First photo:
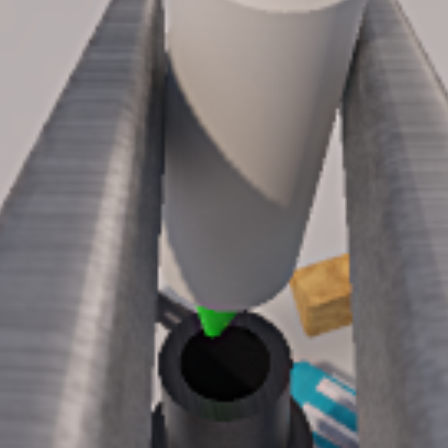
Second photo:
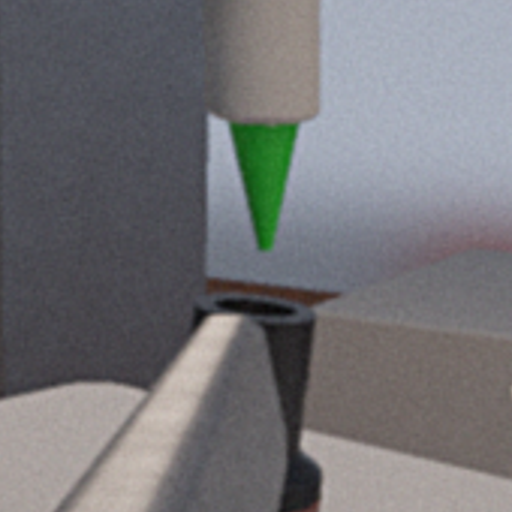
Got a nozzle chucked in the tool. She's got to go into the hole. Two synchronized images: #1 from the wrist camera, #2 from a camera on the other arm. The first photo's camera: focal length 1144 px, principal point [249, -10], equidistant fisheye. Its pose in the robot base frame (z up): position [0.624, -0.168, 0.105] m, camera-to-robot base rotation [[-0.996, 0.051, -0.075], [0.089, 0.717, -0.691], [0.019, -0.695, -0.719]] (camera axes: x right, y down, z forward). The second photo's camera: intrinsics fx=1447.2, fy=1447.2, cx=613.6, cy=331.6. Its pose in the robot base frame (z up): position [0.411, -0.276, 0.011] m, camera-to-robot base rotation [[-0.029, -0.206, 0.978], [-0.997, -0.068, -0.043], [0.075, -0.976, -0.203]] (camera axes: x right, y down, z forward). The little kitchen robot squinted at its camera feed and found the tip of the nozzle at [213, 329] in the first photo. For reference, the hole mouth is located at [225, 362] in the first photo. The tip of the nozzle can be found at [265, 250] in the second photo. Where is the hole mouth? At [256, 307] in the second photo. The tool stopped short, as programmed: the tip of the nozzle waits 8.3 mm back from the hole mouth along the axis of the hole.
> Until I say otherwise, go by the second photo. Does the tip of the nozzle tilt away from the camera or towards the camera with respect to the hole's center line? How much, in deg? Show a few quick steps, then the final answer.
If it were straight, the nozzle would be seen about 80° from end-on
It's seen about 77° from end-on
Its tail end leans 80 - 77 = 3° towards the camera, so its tip points away from the camera
Answer: 3° away
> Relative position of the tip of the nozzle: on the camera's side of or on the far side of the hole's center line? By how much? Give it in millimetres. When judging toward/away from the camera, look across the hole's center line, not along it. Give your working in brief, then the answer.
The second photo: tip at [265, 250], hole at [256, 307]
The first photo: tip at [213, 329], hole at [225, 362]
Let g be the gap along the axis, d the offset away from the second photo's camera, and s the offset to the right in the second photo
s ≈ 0.3 mm
In the second photo it looks 8.4 mm out along the axis: 0.98 g + 0.21 d = 8.4
In the first photo it looks -1.4 mm across the axis (right is positive): -0.97 d - 0.23 s = -1.4
Solving: g = 8.3 mm, d = 1.4 mm
Answer: 1.4 mm to the far side
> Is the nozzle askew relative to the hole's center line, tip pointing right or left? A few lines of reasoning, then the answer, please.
Tip at [265, 250]
30 mm back along its center line: [262, 40]
If it were straight, that would be at [289, 42]
The difference has a component of 26.7 px left
At about 7.36 px/mm, that's 26.7 / 7.36 = 3.6 mm
Its tail end leans asin(3.6 / 30) = 7° that way, so its tip points right
Answer: Right
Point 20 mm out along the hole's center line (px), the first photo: [222, 276]
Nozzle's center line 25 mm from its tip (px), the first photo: [230, 226]
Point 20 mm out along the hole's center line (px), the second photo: [272, 171]
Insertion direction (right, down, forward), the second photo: [-0.16, 0.97, 0.19]
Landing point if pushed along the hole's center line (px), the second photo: [258, 306]
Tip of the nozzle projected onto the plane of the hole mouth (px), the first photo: [214, 362]
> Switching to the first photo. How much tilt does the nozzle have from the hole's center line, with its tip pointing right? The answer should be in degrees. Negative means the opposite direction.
-5
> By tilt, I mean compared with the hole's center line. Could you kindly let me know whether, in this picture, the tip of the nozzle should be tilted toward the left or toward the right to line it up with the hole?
The tip should be tilted toward the right.
